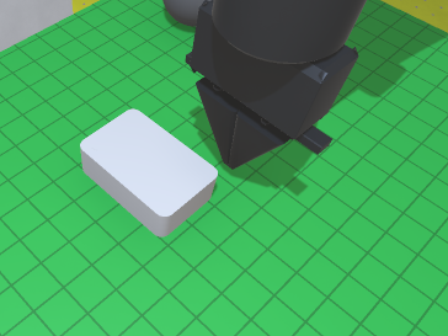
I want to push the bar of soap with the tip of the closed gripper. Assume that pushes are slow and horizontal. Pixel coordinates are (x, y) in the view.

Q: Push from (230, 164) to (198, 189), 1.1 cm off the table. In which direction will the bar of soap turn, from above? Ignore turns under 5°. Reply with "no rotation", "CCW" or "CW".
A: CW
